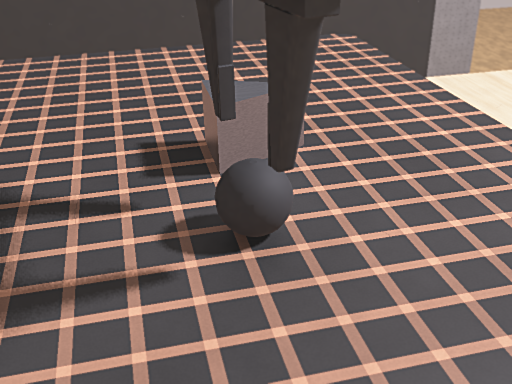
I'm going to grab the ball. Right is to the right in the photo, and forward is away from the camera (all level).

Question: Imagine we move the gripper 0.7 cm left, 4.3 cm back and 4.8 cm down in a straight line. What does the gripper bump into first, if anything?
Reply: The ball
